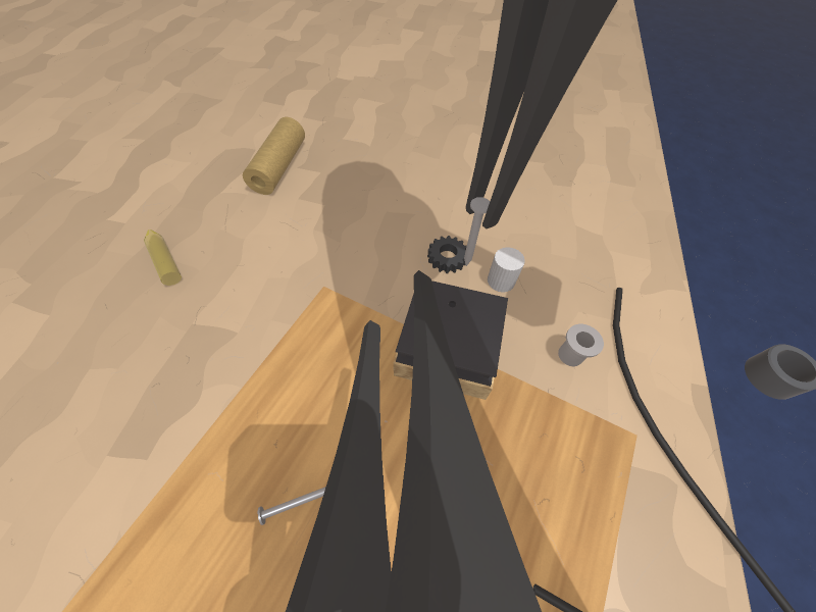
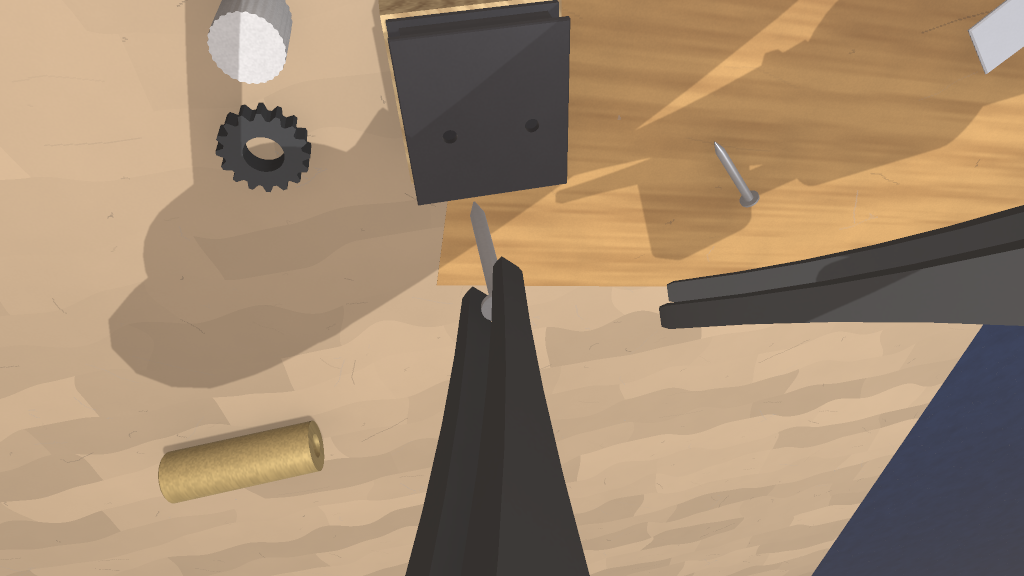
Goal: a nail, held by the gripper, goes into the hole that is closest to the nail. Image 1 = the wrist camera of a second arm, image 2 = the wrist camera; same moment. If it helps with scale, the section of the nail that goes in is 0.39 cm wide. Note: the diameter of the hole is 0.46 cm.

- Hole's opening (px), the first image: (452, 303)
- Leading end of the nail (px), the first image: (466, 265)
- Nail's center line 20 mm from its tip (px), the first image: (473, 238)
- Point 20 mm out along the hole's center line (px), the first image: (456, 284)
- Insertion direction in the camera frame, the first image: [-0.01, 0.53, 0.85]
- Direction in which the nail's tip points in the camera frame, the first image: [-0.01, 0.53, 0.85]
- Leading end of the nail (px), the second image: (474, 202)
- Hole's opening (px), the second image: (450, 136)
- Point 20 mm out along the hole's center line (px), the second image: (458, 171)
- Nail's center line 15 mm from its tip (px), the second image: (483, 237)
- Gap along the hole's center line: 39.9 mm
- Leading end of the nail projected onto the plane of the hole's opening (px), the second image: (455, 127)
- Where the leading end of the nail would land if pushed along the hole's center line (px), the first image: (456, 307)
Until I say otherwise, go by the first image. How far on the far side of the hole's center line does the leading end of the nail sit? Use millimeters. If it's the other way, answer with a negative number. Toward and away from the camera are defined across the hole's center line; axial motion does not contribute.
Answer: -2.0
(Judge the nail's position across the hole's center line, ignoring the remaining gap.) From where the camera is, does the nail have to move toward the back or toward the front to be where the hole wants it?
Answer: back
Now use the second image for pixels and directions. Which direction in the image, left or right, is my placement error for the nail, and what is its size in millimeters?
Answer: Right, 2.3 mm
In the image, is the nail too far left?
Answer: No
